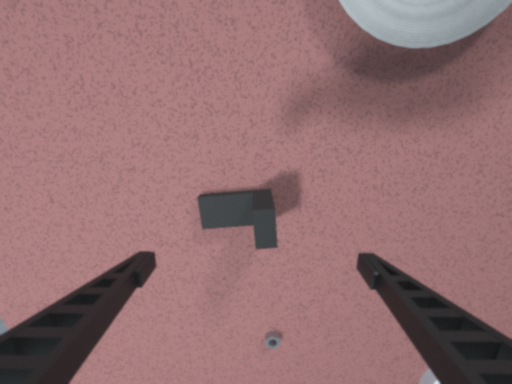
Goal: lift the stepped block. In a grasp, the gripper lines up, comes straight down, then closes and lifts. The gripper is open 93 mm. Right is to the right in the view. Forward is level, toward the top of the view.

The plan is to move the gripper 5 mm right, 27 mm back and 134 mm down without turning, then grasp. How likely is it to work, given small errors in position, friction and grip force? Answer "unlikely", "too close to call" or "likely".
likely

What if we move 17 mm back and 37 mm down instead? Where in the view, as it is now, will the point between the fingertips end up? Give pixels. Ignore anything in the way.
(256, 251)

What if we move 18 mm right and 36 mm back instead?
(291, 323)

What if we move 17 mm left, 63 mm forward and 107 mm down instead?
(236, 119)

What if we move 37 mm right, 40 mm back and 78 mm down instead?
(302, 250)
